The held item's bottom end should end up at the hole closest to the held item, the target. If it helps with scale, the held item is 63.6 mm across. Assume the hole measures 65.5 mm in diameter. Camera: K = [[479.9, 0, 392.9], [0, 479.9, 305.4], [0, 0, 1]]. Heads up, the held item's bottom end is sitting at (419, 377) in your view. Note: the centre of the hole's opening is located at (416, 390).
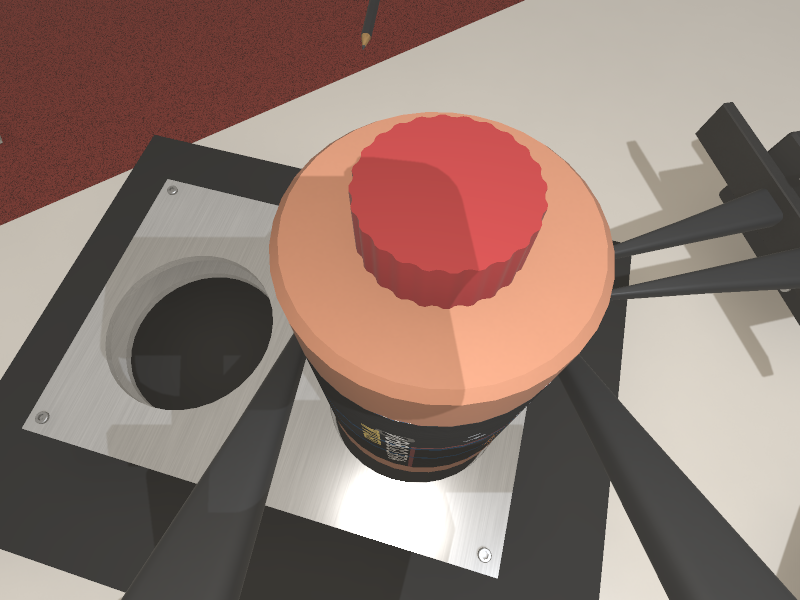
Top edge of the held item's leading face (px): (417, 301)
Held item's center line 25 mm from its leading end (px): (423, 352)
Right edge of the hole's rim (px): (503, 390)
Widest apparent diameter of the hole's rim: 175 px
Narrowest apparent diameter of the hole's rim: 171 px
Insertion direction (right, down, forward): [0.00, 0.40, 0.91]
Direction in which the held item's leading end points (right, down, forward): [0.01, 0.44, 0.90]
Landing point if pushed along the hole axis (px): (417, 387)
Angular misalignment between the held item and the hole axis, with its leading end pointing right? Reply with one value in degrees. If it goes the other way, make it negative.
+0.3
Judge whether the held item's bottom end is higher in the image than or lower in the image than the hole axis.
Higher
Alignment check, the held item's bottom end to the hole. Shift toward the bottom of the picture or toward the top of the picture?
Down
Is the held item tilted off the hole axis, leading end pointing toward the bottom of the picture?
Yes
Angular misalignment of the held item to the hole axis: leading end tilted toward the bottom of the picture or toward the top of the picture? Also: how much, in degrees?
2.0 degrees down
